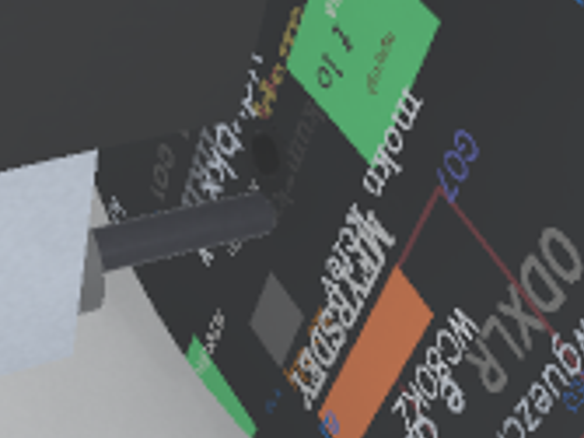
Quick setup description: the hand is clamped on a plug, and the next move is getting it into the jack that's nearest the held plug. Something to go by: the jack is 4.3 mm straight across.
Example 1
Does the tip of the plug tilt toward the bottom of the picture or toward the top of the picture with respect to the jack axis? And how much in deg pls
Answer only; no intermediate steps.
2° down

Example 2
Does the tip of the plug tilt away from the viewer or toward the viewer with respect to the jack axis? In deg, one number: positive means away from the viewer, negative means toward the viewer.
-6

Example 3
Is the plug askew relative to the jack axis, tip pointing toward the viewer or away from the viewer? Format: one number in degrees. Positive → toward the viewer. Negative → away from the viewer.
6

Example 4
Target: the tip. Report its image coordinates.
x=267, y=211

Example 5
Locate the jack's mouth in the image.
x=265, y=154

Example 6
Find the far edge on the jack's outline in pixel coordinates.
x=253, y=157

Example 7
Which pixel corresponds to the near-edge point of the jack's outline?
x=277, y=151

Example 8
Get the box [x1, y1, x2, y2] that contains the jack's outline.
[251, 131, 279, 177]

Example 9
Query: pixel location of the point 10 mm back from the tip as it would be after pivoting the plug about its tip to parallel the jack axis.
x=172, y=236

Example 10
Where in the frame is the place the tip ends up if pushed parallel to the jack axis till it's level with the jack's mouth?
x=287, y=206

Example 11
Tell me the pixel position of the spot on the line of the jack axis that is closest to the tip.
x=245, y=159
